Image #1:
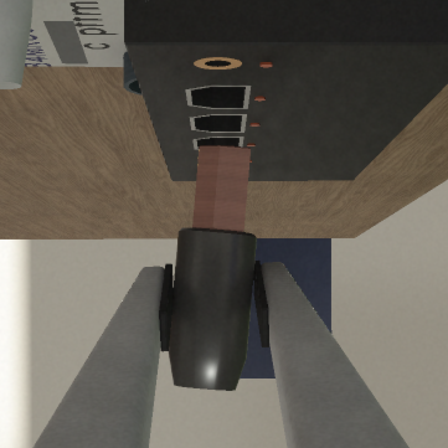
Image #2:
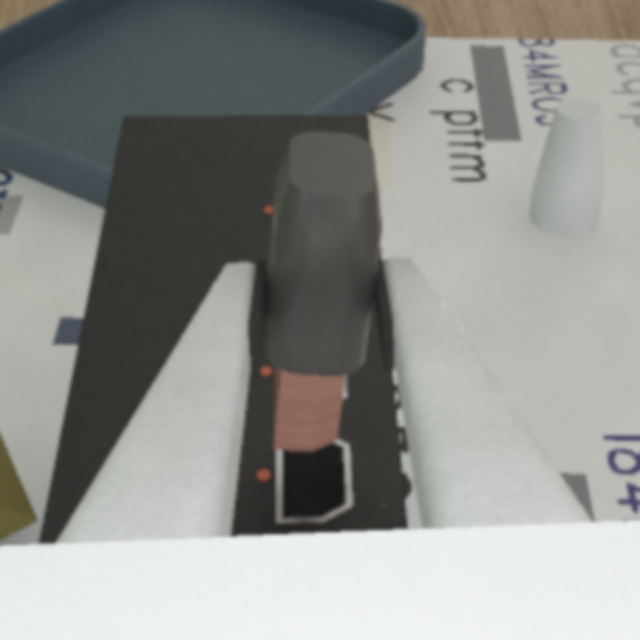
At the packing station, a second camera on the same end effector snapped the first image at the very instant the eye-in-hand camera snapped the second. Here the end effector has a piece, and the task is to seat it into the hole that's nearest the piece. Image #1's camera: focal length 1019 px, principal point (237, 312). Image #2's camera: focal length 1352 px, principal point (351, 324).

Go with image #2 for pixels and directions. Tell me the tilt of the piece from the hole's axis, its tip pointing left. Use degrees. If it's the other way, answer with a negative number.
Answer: 5
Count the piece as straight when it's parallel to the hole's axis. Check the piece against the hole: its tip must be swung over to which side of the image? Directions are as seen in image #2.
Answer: Right
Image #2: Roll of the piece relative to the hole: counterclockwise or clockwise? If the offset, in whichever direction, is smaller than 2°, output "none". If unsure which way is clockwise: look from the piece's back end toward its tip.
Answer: none
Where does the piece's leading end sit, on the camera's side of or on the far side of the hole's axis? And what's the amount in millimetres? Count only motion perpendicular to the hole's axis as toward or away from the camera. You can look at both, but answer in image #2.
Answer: far side, 3.7 mm
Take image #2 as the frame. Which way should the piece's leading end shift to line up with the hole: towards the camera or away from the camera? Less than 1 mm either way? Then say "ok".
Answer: towards
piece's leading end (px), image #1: (224, 152)
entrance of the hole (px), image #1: (218, 97)
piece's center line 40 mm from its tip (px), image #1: (206, 368)
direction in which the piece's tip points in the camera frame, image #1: [0.09, -1.00, 0.00]
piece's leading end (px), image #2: (305, 412)
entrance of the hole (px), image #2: (313, 475)
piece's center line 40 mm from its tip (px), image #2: (330, 184)
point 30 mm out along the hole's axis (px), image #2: (312, 318)
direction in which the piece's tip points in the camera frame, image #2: [-0.10, 0.79, 0.60]
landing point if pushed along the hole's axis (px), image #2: (305, 458)
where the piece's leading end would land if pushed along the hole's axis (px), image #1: (224, 101)
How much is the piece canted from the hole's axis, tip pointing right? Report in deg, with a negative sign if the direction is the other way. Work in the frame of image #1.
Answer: 5
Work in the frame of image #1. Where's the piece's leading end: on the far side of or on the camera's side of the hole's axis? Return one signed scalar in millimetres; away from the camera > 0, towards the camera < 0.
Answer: 3.7
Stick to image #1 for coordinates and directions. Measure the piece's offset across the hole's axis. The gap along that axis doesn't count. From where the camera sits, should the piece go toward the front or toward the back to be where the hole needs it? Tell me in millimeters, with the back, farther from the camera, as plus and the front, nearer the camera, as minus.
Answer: -3.7 mm
